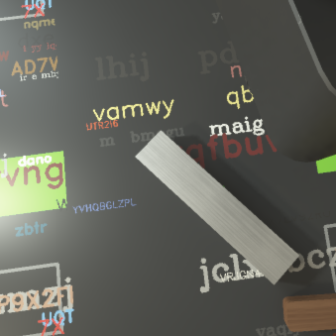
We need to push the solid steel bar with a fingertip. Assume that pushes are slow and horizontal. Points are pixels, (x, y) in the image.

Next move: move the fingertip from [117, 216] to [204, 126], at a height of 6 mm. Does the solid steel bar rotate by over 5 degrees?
Yes.
